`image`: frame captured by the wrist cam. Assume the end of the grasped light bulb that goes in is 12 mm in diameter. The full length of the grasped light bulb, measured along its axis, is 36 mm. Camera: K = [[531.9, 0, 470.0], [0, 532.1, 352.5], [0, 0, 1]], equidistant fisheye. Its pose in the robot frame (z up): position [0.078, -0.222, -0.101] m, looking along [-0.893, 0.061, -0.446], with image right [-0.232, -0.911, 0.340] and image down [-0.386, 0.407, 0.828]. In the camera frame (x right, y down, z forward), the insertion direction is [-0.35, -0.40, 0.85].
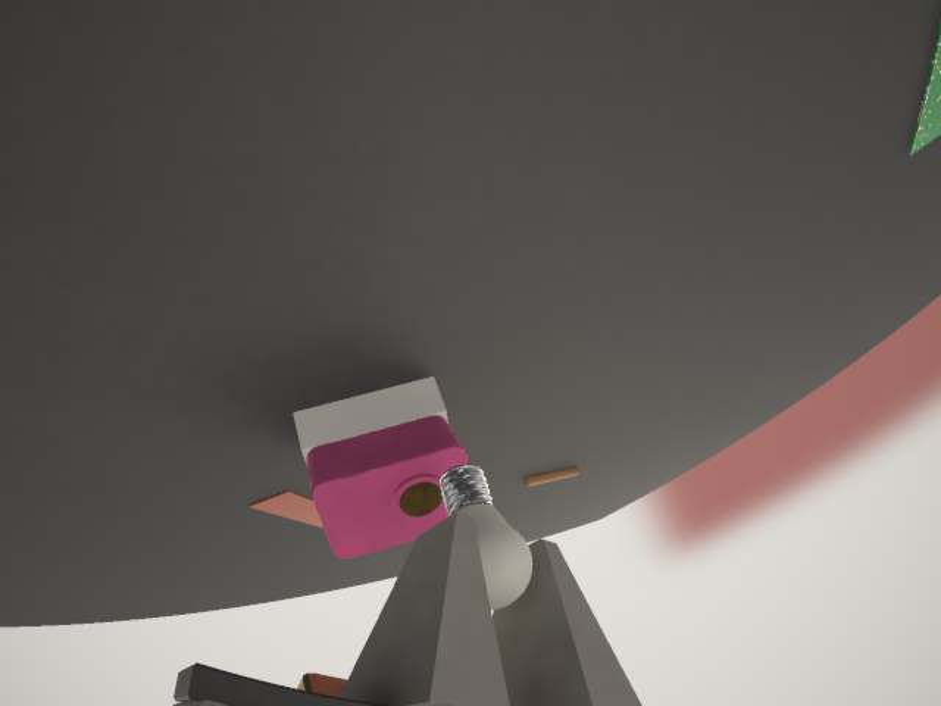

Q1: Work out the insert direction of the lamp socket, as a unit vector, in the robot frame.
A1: [-0.52, 0.21, -0.83]
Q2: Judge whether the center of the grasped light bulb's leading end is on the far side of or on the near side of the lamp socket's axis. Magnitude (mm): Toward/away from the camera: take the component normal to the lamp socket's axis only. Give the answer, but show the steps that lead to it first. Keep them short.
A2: Leading end at x=460, y=475, lamp socket at x=421, y=499
Gap along the axis ≈ 13.9 mm
Pushed straight in, it lands at x=444, y=446
Its miss has a component of 37.6 px to the near side
Scale that way ≈ 2.63 px/mm
Offset = 37.6 / 2.63 = 14.3 mm
Answer: 14.3 mm to the near side
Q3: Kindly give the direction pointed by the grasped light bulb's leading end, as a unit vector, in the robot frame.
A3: [-0.26, -0.03, -0.97]
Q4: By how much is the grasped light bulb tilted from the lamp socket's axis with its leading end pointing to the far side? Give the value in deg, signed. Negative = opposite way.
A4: -19
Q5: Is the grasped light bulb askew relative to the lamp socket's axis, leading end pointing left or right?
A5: Right
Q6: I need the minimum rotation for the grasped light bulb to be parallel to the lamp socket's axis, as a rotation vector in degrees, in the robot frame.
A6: [13, 17, -4]
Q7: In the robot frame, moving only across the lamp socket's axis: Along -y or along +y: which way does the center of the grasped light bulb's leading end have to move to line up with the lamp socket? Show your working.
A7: Move right ≈ -12.8 mm, along [-0.19, -0.97, -0.12]
Move to the far side ≈ 14.3 mm, along [-0.83, 0.09, 0.55]
y: -12.8 × -0.97 + 14.3 × 0.09 = 13.7 mm
Answer: +y
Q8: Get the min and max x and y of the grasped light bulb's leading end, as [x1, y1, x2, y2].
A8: [439, 463, 482, 487]
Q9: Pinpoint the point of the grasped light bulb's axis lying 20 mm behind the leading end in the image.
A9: x=480, y=544
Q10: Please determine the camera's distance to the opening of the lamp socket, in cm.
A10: 15.9 cm
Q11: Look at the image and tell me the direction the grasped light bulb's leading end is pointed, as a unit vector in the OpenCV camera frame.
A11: [-0.24, -0.71, 0.66]
